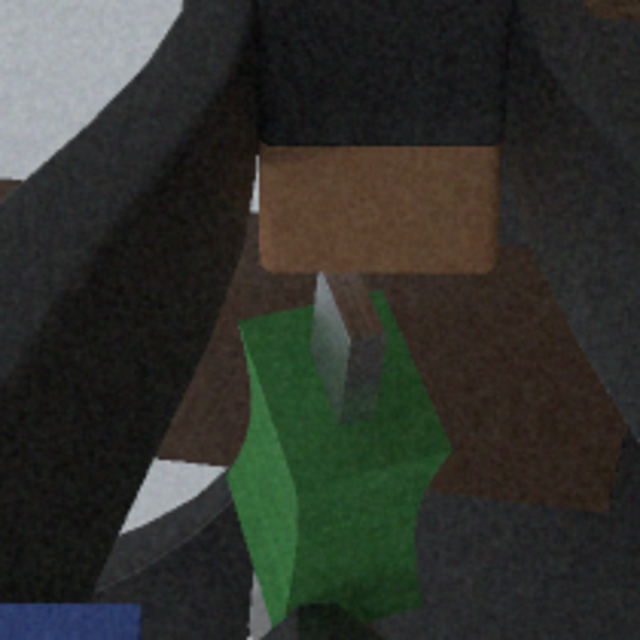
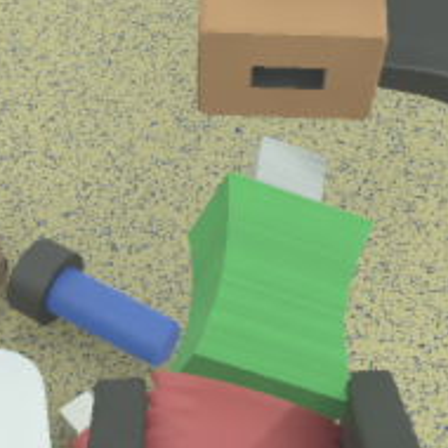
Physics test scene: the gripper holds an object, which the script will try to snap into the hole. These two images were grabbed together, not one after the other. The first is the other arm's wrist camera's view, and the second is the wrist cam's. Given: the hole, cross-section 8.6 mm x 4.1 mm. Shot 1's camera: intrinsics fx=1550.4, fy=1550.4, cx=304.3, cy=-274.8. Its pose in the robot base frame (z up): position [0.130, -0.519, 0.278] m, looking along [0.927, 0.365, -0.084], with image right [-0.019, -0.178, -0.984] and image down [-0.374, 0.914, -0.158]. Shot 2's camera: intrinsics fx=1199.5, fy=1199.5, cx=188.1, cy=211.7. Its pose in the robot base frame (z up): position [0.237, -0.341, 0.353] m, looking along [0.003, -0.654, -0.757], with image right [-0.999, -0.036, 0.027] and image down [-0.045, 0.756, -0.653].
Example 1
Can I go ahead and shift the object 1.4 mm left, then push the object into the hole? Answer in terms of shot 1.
Not yet. That move goes the wrong way. Swing the object's back end 5° right and 7° towards the camera, pivoting on its tip. Turn it 18° counterclockwise, as seen from its back end. Shift the object 1.4 mm right. Then slide it straight in.
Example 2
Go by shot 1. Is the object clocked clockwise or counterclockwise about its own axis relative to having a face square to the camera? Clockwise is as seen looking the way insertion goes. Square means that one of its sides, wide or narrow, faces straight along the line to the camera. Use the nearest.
clockwise
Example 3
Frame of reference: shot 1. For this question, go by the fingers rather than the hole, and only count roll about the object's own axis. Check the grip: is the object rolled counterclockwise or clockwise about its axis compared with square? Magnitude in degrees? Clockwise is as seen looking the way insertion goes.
clockwise, 20°
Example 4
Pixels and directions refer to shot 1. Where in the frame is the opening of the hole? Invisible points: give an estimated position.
[373, 179]
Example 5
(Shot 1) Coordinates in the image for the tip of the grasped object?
[352, 299]
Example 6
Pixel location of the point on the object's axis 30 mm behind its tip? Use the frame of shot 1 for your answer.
[322, 532]
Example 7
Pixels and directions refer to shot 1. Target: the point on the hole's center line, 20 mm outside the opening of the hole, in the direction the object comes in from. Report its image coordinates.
[368, 381]
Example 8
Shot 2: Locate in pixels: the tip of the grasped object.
[289, 153]
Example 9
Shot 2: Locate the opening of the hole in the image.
[288, 78]
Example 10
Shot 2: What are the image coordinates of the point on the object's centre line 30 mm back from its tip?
[251, 396]
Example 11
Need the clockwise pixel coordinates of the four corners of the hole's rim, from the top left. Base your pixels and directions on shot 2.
[251, 66], [326, 68], [323, 89], [250, 87]
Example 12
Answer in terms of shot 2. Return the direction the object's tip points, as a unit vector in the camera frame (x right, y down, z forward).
[0.17, -0.81, 0.56]
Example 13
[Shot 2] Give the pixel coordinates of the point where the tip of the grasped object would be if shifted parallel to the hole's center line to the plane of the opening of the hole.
[289, 70]
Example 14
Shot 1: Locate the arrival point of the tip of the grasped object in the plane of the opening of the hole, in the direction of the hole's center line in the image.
[354, 179]
